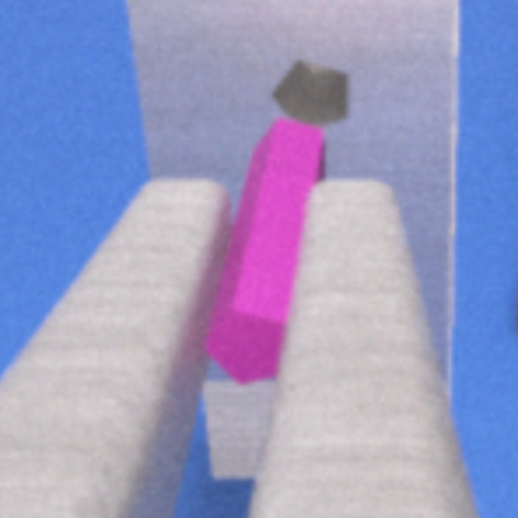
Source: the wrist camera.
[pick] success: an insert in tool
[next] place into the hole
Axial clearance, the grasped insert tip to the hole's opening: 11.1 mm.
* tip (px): (292, 150)
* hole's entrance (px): (313, 96)
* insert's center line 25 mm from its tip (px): (257, 322)
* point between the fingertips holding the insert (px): (271, 223)
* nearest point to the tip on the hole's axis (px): (302, 152)
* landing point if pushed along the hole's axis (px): (304, 93)
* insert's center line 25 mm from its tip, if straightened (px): (257, 322)
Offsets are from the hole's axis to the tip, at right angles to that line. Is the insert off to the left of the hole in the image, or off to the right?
It's off to the left.
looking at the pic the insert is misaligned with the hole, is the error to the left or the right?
to the left
